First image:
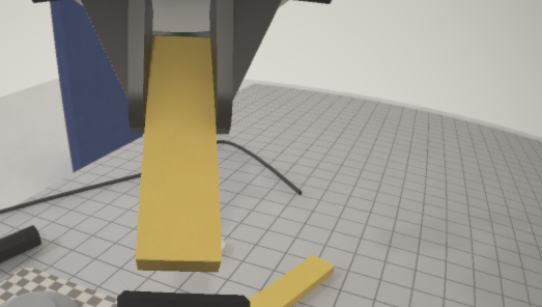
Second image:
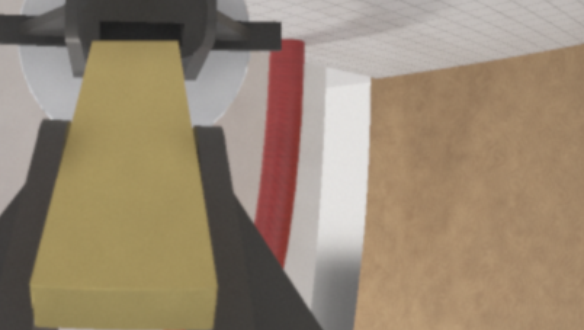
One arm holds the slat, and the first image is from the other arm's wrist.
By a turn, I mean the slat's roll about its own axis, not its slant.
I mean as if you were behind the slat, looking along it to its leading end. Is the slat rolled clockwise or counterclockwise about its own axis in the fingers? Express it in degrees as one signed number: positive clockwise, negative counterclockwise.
-2
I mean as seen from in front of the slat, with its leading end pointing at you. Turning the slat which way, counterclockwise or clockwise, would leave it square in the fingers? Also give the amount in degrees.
2° counterclockwise
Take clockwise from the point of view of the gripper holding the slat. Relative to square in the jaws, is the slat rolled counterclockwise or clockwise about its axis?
counterclockwise
